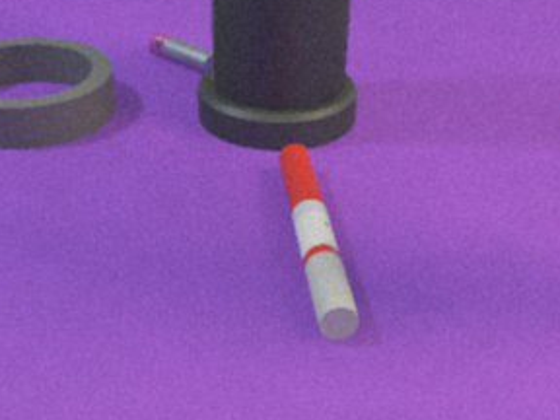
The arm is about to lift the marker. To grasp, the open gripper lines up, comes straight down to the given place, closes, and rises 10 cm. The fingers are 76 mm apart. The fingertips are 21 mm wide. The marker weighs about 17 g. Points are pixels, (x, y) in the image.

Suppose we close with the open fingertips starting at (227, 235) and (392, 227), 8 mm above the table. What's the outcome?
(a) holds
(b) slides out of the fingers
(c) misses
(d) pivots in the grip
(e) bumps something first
a
